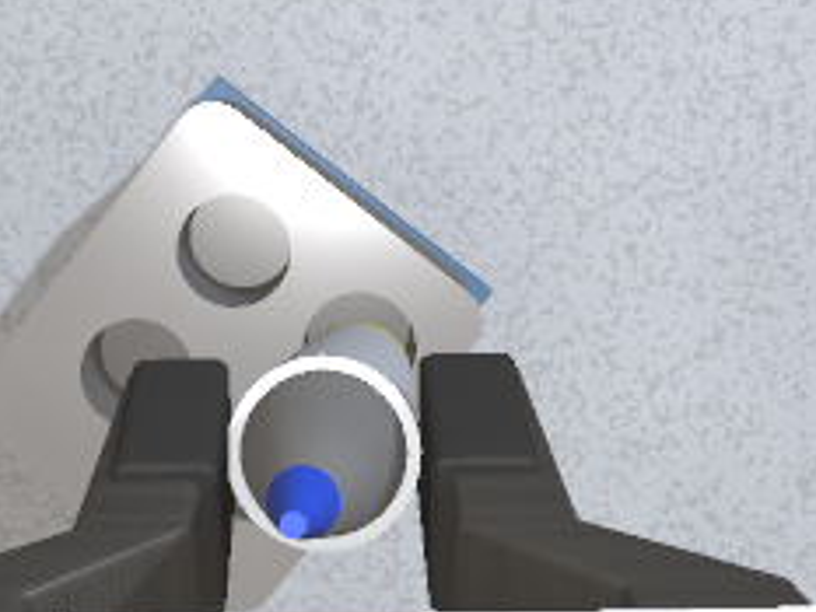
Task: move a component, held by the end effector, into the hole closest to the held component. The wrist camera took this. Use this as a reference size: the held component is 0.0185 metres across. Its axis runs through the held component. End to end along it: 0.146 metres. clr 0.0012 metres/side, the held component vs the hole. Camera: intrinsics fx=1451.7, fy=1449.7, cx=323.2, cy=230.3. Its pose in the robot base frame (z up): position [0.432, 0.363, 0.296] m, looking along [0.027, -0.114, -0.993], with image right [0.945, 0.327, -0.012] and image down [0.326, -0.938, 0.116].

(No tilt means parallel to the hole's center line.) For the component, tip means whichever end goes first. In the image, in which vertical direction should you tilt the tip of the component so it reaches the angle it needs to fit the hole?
Up

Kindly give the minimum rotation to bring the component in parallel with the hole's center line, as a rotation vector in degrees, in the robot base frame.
[7, 5, 0]

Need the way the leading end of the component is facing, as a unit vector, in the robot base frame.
[0.09, -0.13, -0.99]

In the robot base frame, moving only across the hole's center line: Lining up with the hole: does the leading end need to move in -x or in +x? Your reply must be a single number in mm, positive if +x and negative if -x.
0.8

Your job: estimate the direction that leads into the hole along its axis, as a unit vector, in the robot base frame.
[0.00, 0.00, -1.00]

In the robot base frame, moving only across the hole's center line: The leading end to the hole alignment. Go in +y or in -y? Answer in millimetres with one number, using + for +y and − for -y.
0.3

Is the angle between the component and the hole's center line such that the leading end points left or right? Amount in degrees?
right, 2 degrees

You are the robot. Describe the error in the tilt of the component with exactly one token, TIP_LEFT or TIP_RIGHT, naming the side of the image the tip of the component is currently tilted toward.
TIP_RIGHT

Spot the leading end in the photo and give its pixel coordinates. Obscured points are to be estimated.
[356, 375]

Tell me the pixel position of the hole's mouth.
[359, 348]

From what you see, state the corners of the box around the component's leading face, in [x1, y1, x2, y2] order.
[307, 326, 405, 424]

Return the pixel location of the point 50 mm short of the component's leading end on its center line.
[345, 401]

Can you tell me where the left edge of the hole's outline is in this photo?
[302, 348]

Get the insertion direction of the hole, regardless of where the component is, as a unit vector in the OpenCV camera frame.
[0.01, -0.12, 0.99]

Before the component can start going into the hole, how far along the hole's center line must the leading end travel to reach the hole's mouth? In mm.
Unclear from nearly end-on: roughly 4 to 32 mm. A side view would settle it.

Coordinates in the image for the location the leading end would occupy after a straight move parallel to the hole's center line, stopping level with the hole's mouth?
[354, 348]

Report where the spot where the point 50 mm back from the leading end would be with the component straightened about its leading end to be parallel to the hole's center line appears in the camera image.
[359, 456]

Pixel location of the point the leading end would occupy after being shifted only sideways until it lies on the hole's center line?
[361, 375]
